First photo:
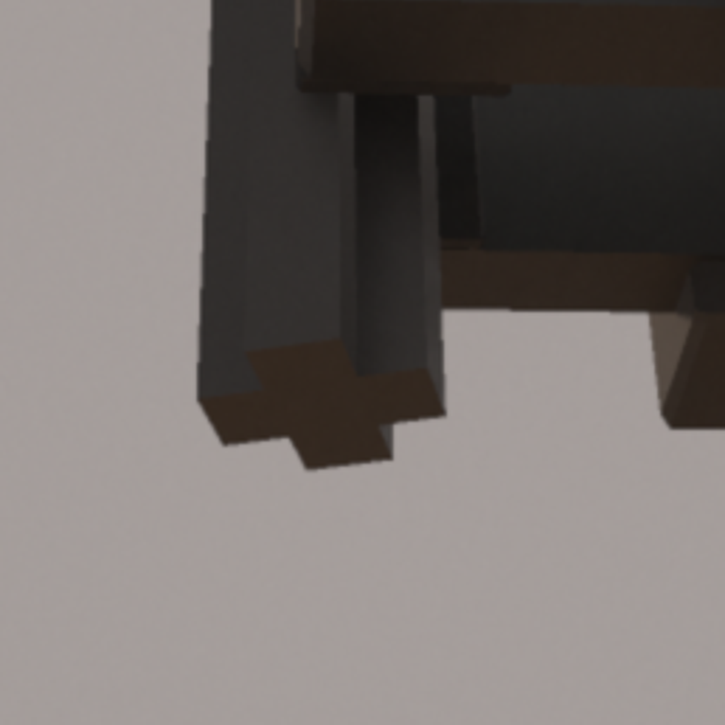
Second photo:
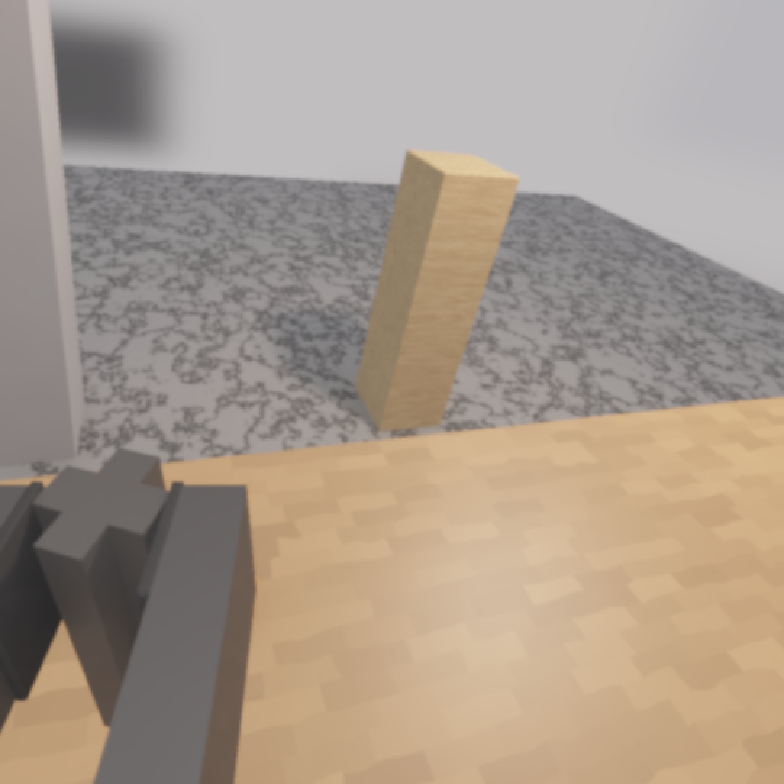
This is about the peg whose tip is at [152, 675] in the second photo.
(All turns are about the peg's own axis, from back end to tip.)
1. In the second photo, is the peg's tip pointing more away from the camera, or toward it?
away
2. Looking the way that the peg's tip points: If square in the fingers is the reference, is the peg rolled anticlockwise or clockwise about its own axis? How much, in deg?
16.3° clockwise
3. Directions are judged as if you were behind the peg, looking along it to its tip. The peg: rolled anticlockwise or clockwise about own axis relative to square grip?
clockwise
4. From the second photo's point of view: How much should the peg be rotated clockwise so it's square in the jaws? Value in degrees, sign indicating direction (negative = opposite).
-16.3
